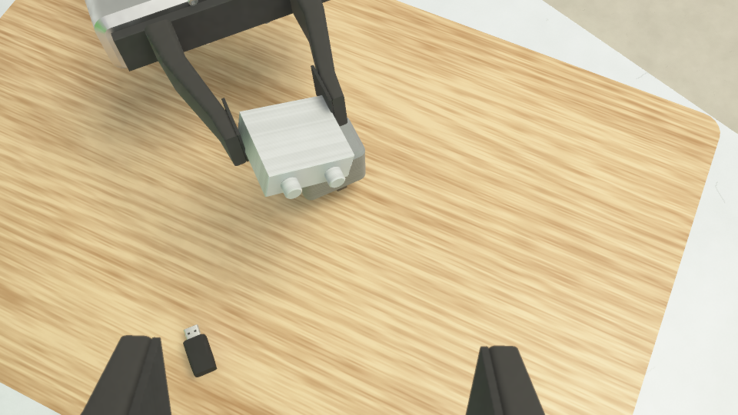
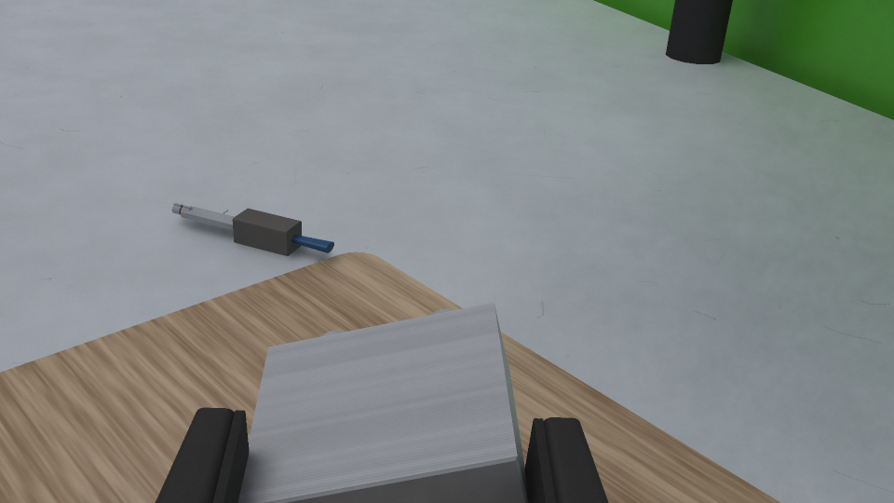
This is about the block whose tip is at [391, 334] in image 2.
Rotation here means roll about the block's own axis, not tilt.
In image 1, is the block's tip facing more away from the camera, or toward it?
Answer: Toward
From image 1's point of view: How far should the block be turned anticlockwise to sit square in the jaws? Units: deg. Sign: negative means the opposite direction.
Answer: 16
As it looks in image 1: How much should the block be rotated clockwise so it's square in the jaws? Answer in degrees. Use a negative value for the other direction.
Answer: -16
